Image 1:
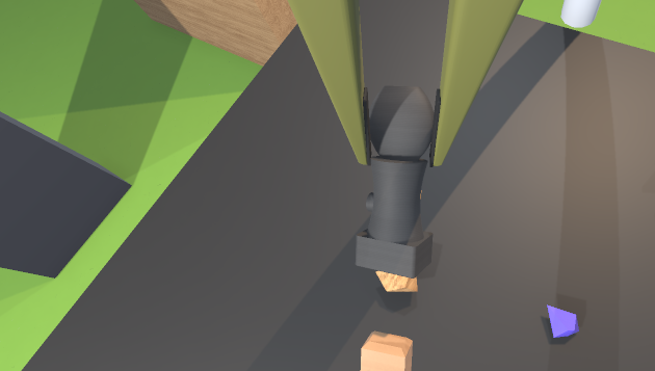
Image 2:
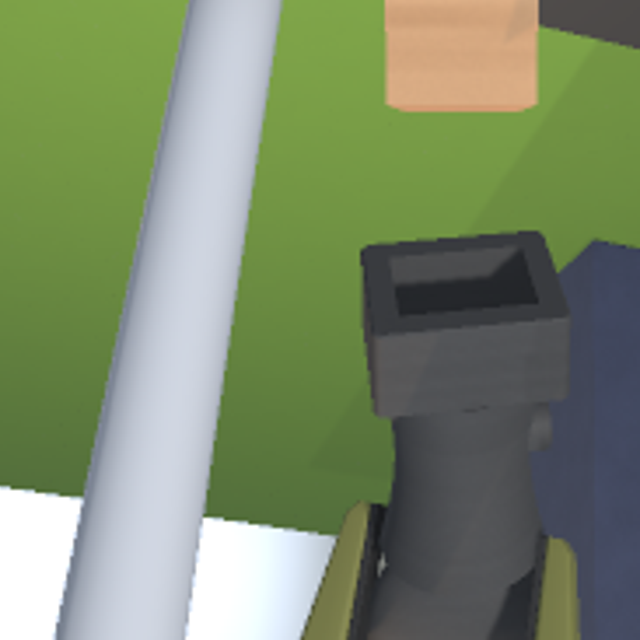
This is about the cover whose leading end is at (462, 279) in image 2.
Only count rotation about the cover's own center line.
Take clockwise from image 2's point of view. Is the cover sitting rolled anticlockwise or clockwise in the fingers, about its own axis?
Anticlockwise
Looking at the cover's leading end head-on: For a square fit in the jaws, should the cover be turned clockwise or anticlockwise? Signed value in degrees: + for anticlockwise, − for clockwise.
-24
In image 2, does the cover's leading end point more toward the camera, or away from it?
Toward
